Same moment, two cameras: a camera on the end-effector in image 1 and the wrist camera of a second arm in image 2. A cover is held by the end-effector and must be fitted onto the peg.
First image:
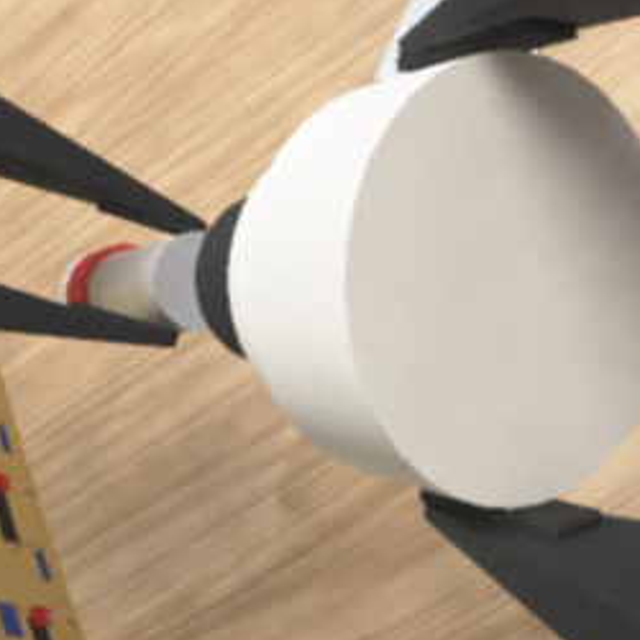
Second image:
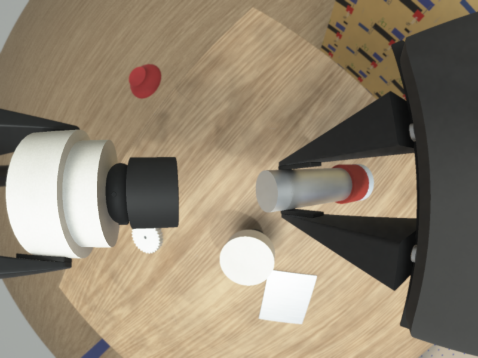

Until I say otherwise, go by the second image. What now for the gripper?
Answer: Tilt the cover's tail end 2° toward the bottom of the picture and 4° nearer to the camera, pivoting on its leading end. Move the cover 3.0 mm toward the bottom of the picture and 4.0 mm further from the camera. Then slide it straight on.
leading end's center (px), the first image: [273, 278]
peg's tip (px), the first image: [201, 281]
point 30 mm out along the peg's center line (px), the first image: [252, 274]
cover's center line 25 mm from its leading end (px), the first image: [346, 278]
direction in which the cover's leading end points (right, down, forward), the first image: [-0.44, 0.04, 0.90]
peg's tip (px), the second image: [265, 191]
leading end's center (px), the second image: [175, 192]
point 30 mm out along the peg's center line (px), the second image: [214, 195]
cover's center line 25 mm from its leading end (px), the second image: [122, 193]
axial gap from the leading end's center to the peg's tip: 49.9 mm
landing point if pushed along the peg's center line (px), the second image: [269, 185]
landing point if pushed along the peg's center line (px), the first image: [183, 289]

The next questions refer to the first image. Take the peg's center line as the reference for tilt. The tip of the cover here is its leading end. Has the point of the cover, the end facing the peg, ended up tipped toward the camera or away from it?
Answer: Toward the camera

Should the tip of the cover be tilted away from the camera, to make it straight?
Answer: Yes

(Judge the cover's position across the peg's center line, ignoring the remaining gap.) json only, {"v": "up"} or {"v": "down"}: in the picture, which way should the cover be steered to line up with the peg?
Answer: {"v": "up"}
